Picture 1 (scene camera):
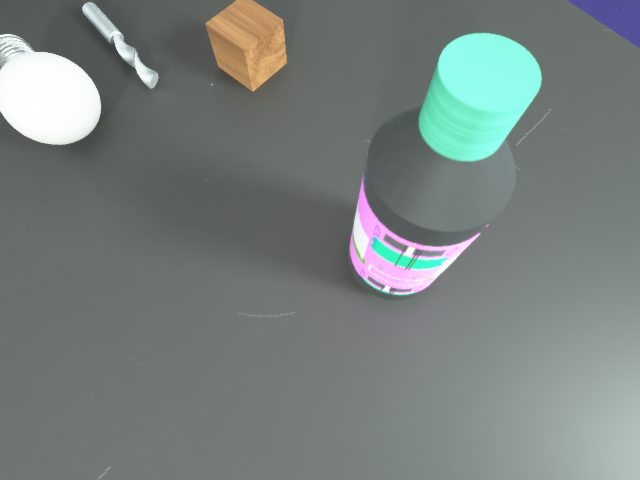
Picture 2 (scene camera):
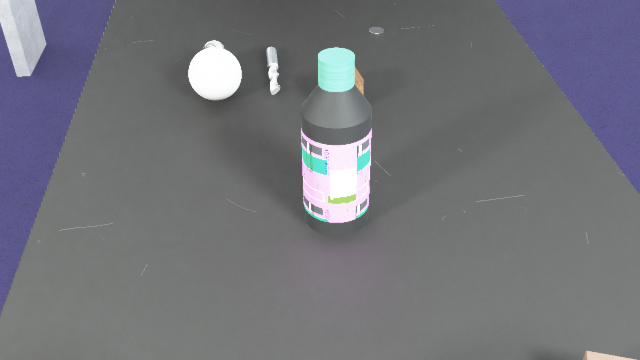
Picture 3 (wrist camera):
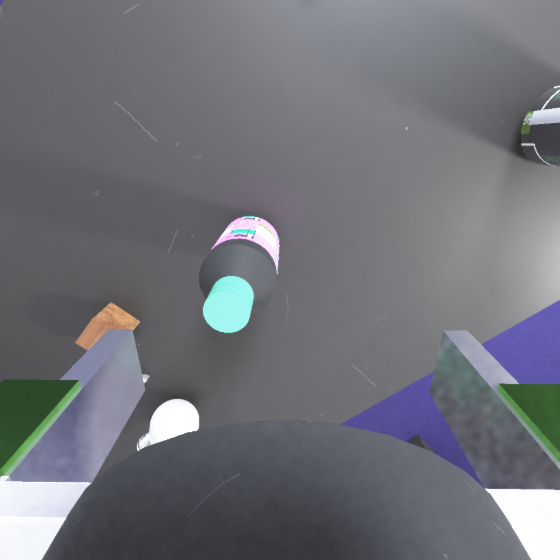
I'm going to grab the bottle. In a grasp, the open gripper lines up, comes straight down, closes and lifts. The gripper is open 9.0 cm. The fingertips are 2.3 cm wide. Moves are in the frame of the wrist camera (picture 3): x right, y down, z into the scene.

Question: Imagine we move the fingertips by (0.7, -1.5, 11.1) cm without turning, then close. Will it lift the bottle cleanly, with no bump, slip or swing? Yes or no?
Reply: No
